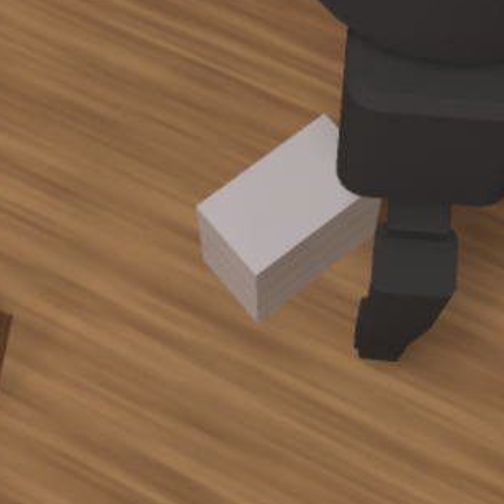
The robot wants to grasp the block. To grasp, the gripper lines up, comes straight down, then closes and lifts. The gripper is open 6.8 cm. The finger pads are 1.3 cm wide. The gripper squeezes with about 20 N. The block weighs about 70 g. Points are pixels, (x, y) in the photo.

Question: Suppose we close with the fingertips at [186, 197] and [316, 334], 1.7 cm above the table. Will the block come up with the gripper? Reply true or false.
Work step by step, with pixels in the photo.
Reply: Way in: clear.
The fingers overlap it by 2.9 cm from their tips.
Width at the pads: 3.0 cm
Once gripped, the pads press on it head-on.
Weight: about 70 g
Center of mass: [290, 220], 2.0 cm horizontally from the middle of where it's gripped
The pads can hold that.
Answer: true
